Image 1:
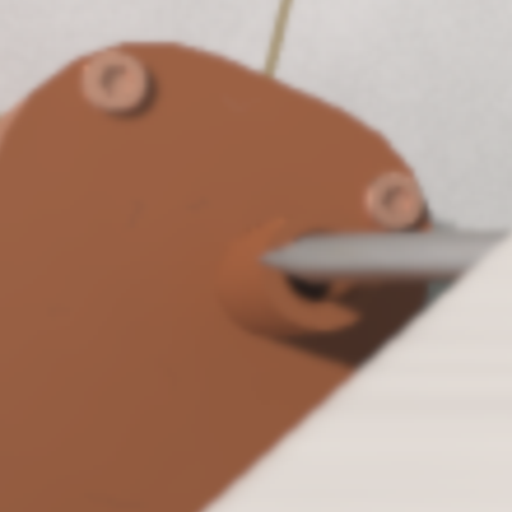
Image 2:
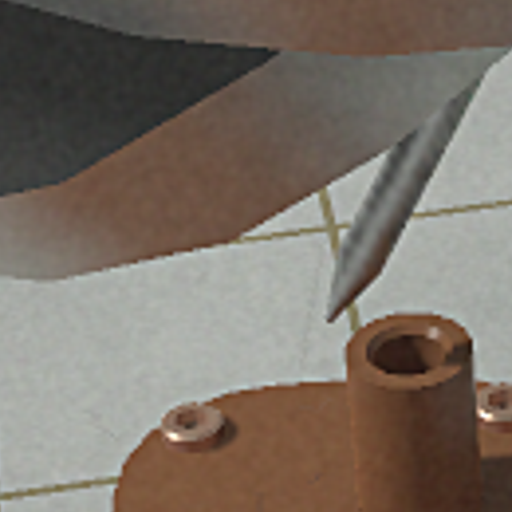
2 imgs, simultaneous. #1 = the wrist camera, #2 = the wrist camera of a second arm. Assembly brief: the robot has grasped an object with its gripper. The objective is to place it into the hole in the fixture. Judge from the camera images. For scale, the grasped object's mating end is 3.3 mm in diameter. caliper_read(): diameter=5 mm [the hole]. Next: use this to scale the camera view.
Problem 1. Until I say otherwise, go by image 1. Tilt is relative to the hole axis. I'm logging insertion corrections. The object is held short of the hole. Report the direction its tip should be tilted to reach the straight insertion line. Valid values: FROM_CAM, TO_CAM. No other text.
FROM_CAM

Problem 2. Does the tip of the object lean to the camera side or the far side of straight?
It leans to the camera side, by 29.3°.

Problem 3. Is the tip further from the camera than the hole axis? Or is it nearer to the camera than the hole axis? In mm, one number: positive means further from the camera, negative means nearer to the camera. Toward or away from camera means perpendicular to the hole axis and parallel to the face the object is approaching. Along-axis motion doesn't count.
-5

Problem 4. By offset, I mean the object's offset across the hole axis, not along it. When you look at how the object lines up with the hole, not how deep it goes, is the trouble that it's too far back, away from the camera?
No

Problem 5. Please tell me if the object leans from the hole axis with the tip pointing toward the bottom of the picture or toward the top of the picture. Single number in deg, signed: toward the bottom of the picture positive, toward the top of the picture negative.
-10.3

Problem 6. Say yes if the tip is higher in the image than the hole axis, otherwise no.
yes
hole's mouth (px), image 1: [323, 269]
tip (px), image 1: [261, 259]
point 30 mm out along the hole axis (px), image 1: [467, 234]
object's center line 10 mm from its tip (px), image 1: [372, 257]
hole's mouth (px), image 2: [408, 349]
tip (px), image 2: [328, 321]
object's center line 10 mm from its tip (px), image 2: [392, 198]
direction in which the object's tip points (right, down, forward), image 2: [-0.44, 0.81, 0.38]
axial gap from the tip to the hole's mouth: 4 mm
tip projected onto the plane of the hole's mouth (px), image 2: [332, 369]
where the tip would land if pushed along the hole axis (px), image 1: [246, 263]

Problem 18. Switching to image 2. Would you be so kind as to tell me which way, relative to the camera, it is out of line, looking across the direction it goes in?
Toward the camera

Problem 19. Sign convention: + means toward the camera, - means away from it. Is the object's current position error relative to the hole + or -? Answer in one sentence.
The error is +.

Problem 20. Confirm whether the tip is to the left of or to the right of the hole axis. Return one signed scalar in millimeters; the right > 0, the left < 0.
-5

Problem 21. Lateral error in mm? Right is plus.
-5 mm
